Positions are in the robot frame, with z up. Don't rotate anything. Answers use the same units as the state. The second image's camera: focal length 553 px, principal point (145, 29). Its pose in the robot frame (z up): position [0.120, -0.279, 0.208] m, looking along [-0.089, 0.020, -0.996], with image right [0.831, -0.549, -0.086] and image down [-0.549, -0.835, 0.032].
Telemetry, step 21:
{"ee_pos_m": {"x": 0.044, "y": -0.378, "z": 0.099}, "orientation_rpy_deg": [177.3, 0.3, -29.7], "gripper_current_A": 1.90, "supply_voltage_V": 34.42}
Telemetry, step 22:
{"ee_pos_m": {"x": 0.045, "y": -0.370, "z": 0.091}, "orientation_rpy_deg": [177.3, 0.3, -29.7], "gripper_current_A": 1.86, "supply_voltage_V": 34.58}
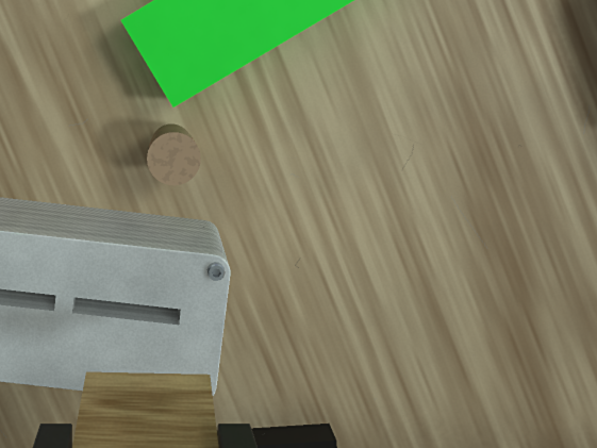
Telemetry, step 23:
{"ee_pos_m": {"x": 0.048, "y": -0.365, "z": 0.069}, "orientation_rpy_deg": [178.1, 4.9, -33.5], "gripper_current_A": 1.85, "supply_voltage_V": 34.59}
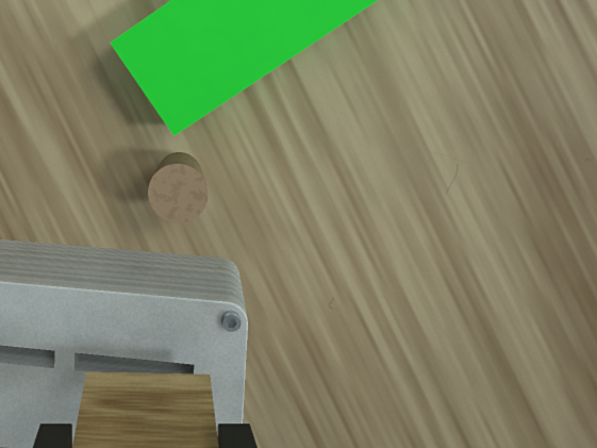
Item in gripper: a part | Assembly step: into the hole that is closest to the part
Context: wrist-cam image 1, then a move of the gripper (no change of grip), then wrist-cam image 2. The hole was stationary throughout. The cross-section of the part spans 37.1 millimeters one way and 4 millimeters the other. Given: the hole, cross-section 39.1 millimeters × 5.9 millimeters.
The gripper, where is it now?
{"x": 0.048, "y": -0.365, "z": 0.069}
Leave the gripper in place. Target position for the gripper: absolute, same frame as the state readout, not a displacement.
{"x": 0.048, "y": -0.365, "z": 0.069}
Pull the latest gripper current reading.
1.85 A
